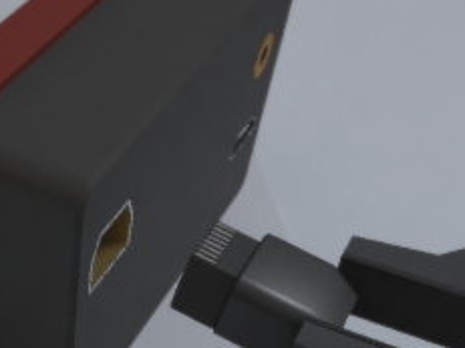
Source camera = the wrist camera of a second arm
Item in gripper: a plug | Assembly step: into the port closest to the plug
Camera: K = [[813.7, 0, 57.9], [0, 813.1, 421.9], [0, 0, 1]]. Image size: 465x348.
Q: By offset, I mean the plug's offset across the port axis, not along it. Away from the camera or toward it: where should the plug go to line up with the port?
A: Away from it
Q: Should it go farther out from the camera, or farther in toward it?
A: Farther out from the camera, 3.0 mm.
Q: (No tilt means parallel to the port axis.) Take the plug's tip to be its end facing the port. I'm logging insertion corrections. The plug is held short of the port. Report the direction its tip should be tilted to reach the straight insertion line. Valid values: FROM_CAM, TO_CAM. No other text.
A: FROM_CAM
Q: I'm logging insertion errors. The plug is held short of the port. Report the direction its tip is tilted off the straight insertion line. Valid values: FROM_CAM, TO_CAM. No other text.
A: TO_CAM
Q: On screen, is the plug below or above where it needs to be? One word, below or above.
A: above
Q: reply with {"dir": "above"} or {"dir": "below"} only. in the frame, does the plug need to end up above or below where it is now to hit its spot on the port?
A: {"dir": "below"}
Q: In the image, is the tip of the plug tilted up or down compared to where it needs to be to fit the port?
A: up
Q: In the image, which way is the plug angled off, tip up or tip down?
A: Tip up
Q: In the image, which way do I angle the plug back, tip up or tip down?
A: Tip down
